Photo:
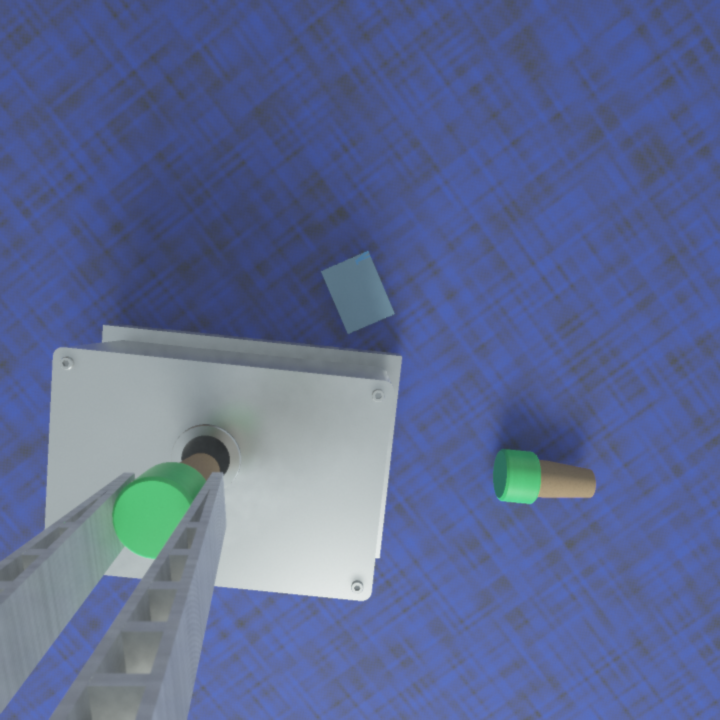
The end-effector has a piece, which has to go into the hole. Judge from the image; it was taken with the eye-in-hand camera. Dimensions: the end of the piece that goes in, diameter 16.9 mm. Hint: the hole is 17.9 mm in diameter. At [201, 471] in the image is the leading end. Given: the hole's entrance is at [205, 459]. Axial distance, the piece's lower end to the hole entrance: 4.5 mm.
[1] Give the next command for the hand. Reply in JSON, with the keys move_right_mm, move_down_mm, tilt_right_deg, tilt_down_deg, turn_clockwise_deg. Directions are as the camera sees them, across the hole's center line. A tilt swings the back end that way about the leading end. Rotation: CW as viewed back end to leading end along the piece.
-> {"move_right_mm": 0.2, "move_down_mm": -3.0, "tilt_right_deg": 0, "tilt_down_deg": 0, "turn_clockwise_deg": 0}
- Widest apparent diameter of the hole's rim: 49 px
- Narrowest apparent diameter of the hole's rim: 47 px
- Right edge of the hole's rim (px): [230, 459]
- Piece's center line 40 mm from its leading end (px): [156, 516]
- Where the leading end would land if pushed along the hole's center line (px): [205, 467]
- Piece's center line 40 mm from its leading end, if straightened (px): [156, 516]
